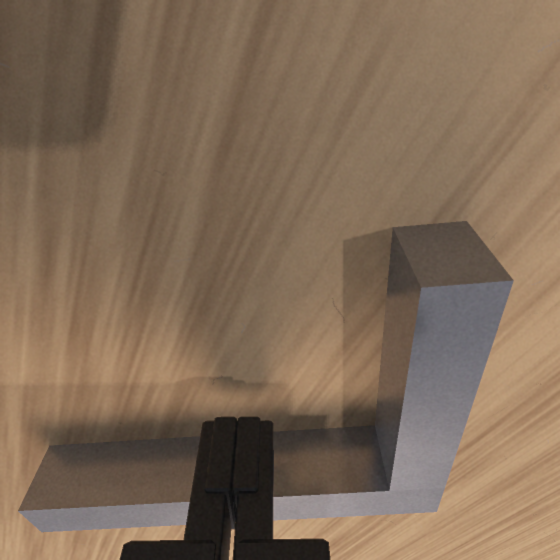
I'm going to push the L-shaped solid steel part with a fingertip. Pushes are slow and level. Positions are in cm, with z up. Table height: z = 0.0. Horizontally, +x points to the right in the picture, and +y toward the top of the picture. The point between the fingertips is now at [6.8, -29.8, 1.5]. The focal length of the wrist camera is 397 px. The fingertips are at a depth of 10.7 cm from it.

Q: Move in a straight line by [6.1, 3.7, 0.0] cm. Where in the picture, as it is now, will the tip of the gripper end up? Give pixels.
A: [515, 341]

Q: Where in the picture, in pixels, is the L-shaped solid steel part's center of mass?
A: [292, 445]

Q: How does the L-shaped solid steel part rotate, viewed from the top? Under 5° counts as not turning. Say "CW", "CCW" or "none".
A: CW

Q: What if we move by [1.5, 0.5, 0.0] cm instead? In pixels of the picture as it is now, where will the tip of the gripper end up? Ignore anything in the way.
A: [297, 427]

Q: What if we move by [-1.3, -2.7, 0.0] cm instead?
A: [204, 487]
